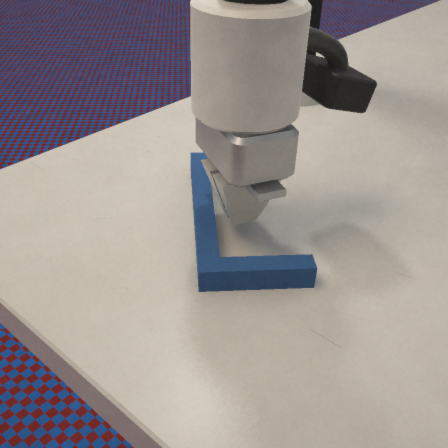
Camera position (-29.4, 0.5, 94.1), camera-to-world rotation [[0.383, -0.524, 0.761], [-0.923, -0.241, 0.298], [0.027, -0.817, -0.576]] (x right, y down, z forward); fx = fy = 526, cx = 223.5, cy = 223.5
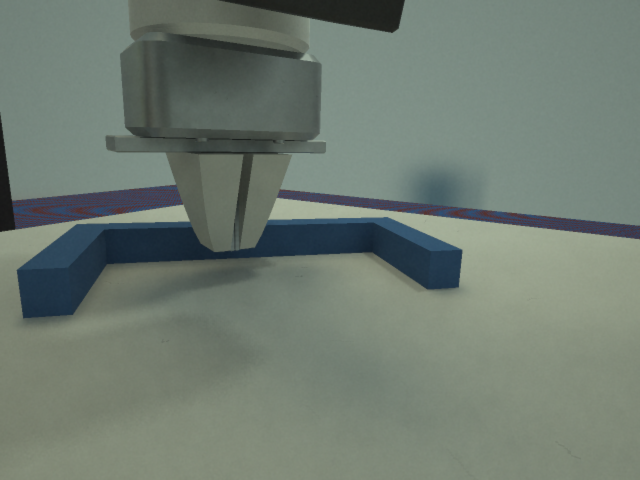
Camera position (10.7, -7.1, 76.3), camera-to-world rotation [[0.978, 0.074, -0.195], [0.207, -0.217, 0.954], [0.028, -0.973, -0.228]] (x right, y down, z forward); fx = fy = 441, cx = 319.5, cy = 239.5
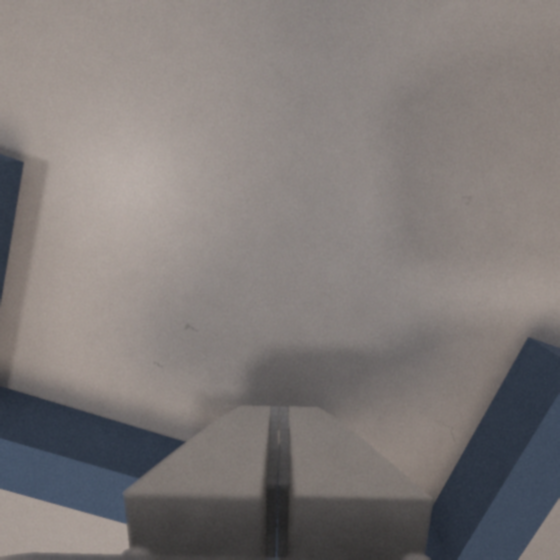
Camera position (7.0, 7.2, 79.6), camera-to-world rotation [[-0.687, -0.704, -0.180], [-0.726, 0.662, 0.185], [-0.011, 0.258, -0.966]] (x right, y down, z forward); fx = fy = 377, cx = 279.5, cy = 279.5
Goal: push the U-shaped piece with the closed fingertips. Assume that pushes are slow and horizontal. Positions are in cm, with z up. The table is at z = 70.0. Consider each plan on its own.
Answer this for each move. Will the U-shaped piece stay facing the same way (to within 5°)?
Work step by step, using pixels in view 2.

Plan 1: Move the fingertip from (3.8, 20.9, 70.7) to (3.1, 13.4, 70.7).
Center of mass: (252, 246)
Path: (304, 222) to (253, 248)
The line of the push goes through the center of mass.
That leaves almost no lever to turn it.
Answer: Yes

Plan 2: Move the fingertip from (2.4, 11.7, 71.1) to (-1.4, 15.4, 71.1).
Center of mass: (252, 246)
Path: (227, 246) to (191, 226)
Looking along the push, its line passes 1.5 cm left of the center of mass.
Pushing on the left turns it clockwise.
Answer: No
